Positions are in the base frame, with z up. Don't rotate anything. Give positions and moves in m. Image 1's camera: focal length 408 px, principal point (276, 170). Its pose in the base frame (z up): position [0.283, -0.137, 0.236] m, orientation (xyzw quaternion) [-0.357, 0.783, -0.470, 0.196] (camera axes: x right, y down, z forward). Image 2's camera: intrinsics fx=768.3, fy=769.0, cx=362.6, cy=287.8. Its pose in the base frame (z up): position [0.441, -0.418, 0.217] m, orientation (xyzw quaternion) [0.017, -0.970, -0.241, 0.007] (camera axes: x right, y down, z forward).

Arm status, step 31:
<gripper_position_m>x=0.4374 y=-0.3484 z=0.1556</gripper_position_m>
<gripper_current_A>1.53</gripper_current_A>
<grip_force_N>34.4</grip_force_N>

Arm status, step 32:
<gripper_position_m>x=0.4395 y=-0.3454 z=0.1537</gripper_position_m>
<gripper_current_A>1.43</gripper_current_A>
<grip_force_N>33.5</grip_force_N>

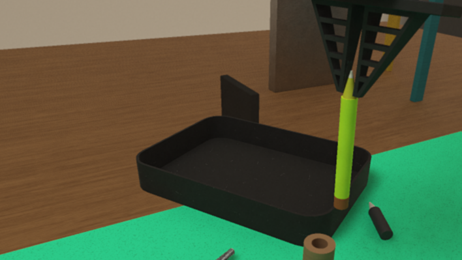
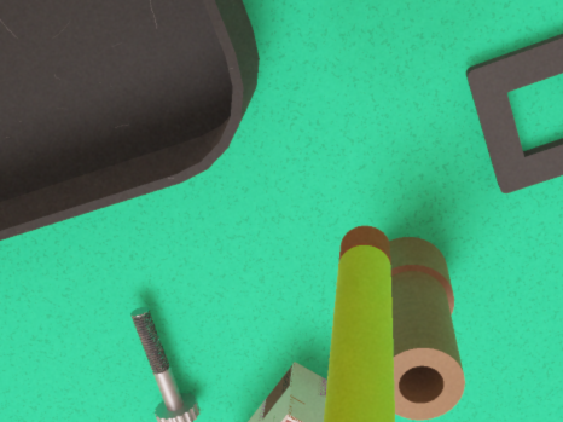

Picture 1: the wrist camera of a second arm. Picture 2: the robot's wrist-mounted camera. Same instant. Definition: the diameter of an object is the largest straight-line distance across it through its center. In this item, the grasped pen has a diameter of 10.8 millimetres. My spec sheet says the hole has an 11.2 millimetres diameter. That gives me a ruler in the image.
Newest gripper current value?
1.43 A

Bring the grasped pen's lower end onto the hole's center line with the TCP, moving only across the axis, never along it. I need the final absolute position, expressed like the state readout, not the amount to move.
x=0.4241 y=-0.3059 z=0.1537
